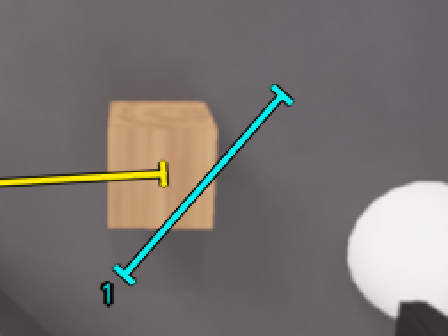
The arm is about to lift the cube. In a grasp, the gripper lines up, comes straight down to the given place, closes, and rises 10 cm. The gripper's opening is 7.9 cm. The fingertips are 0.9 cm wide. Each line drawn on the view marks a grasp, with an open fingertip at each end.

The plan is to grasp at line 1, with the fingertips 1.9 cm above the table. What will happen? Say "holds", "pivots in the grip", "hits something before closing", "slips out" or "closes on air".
slips out
